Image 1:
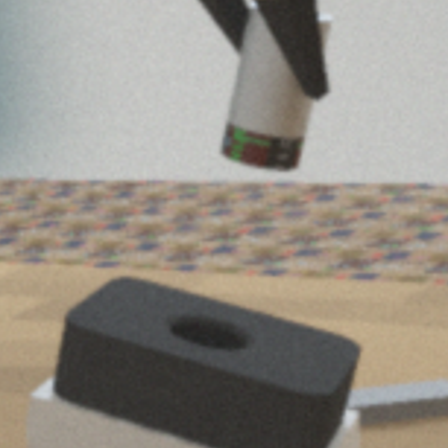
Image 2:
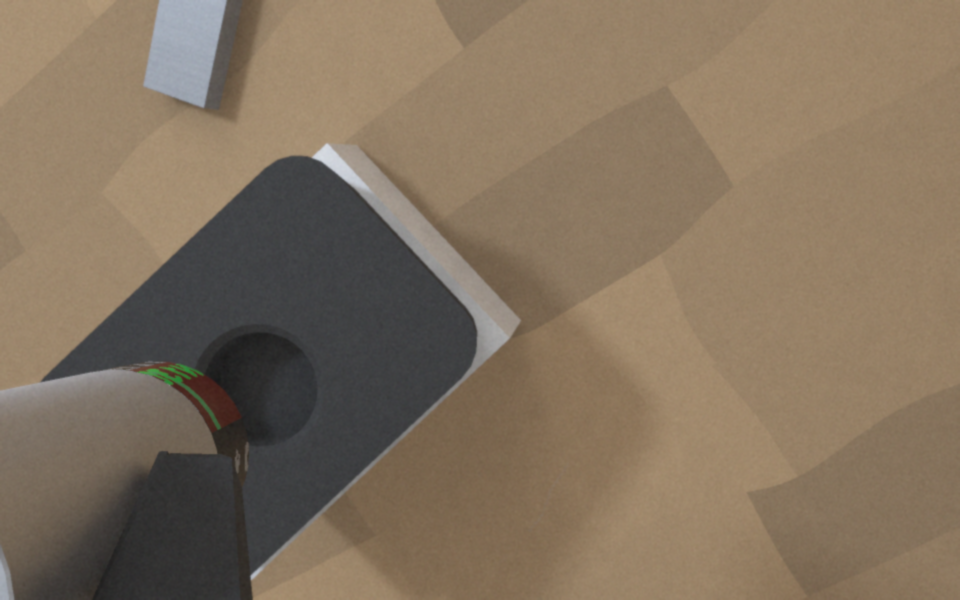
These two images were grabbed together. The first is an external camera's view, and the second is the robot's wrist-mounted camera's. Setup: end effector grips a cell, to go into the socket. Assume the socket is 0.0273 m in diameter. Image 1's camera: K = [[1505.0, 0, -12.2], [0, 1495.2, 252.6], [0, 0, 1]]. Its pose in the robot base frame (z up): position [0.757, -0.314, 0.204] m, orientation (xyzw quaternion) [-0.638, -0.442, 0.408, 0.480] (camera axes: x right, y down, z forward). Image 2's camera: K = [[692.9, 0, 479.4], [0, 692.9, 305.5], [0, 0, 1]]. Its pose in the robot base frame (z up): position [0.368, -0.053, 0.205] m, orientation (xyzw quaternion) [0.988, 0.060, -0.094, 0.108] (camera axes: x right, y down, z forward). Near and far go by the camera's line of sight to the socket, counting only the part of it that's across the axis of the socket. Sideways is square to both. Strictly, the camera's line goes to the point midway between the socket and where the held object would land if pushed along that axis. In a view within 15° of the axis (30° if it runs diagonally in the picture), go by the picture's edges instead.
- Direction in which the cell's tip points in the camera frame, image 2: [0.00, -0.02, 1.00]
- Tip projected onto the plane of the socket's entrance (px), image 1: (219, 339)
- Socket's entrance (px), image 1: (209, 332)
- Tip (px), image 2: (158, 452)
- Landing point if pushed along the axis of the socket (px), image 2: (285, 389)
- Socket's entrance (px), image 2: (257, 390)
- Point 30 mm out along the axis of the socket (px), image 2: (207, 412)
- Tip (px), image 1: (259, 160)

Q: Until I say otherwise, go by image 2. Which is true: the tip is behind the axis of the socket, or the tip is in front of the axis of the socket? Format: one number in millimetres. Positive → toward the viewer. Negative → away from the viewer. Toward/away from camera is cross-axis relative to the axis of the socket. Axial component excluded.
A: +6

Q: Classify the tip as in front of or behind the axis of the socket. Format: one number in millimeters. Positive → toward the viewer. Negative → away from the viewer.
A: +6
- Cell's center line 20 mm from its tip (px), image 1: (272, 101)
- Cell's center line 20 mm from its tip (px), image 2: (76, 492)
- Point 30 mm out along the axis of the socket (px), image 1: (226, 251)
